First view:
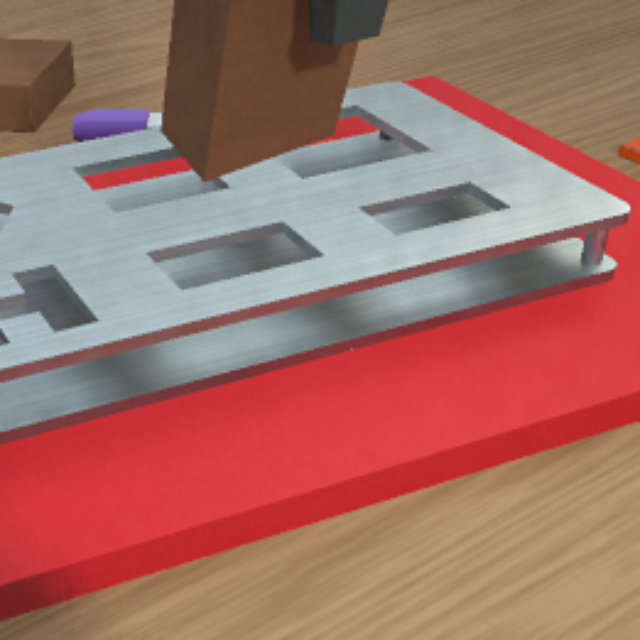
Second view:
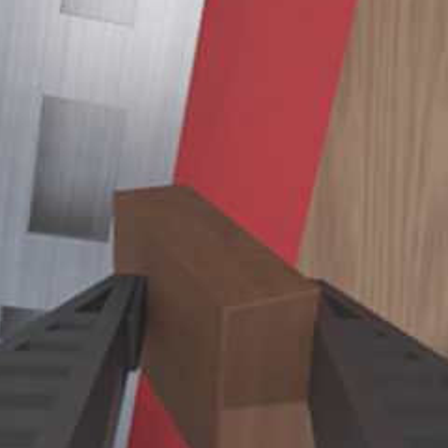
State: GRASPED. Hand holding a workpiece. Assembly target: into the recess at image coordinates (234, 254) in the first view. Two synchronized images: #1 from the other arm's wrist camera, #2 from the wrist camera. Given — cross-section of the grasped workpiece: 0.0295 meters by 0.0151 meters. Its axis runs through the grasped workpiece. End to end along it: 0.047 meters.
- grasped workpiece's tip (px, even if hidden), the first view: (247, 135)
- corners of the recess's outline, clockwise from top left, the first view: (145, 252), (282, 221), (325, 255), (181, 290)
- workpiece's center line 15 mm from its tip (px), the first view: (261, 63)
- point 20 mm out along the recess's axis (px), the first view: (234, 163)
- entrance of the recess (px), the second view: (77, 171)
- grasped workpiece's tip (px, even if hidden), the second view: (148, 255)
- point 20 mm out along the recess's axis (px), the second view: (68, 196)
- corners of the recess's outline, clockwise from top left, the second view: (43, 94), (129, 108), (108, 243), (26, 232)
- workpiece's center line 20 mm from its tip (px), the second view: (189, 301)
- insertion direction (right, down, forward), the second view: [-0.12, -0.28, 0.95]
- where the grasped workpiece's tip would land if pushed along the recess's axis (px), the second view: (147, 205)
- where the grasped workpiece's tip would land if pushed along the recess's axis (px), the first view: (246, 294)
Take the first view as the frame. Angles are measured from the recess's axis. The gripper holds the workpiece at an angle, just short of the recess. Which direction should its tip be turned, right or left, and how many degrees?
Right, 8 degrees
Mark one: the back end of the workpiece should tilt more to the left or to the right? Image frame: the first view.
left
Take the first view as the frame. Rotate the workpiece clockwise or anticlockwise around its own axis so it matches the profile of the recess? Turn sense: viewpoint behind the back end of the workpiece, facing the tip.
clockwise
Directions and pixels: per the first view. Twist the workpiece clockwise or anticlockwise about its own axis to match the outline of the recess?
clockwise
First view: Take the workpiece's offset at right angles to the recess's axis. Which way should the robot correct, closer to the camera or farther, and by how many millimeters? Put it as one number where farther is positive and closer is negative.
+18.7 mm
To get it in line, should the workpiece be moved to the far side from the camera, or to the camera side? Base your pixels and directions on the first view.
To the far side from the camera, 18.7 mm.
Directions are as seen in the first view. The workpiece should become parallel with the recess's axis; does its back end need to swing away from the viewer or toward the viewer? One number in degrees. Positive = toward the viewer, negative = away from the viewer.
-18
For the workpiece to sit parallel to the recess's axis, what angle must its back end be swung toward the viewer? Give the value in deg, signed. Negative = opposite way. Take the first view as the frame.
-18
